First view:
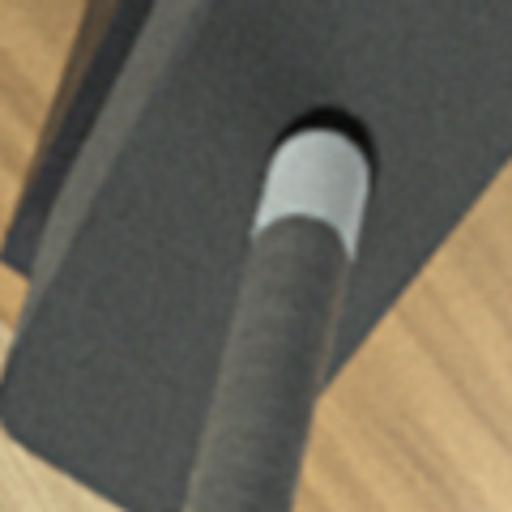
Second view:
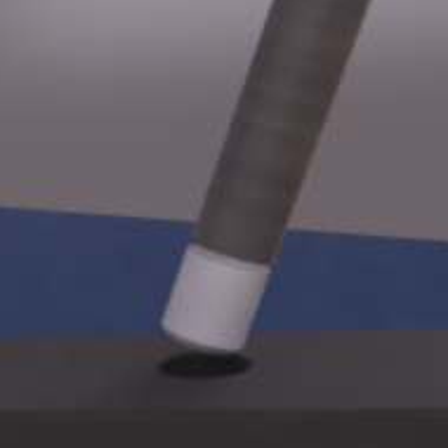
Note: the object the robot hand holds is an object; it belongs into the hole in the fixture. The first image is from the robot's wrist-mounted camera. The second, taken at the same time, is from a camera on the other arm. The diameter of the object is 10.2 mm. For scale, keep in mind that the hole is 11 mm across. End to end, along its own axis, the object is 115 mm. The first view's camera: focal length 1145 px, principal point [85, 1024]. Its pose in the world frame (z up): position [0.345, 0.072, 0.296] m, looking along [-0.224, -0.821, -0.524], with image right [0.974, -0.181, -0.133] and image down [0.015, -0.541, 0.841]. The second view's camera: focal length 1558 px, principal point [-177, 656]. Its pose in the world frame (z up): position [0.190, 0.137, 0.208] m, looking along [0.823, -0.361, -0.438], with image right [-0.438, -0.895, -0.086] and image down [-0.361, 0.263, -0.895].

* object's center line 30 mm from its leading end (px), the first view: [263, 409]
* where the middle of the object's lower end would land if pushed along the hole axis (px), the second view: [198, 366]
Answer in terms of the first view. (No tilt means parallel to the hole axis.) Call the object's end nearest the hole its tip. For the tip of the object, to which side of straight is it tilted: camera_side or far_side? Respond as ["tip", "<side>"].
["tip", "camera_side"]
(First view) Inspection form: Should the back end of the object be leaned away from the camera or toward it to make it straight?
The back end should be leaned 17° toward the camera.
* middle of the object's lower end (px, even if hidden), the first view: [319, 174]
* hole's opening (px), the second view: [203, 364]
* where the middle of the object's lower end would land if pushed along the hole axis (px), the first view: [320, 162]
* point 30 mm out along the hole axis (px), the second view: [208, 109]
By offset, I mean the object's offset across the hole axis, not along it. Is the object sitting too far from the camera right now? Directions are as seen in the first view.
No
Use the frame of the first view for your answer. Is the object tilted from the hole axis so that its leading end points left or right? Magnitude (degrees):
right, 8°
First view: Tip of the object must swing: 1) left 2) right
1
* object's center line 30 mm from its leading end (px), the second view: [289, 91]
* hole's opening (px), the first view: [322, 170]
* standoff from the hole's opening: 3.0 mm
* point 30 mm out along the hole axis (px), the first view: [314, 316]
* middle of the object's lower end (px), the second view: [199, 342]
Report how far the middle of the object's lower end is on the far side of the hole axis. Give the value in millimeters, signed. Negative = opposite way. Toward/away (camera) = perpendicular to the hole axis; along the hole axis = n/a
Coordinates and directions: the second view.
-0.6
